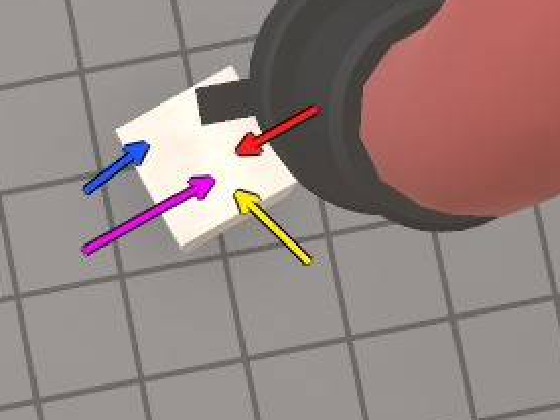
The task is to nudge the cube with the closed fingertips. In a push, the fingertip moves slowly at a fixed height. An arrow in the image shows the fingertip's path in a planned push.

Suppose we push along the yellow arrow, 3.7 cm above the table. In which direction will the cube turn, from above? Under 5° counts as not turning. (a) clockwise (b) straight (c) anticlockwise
b
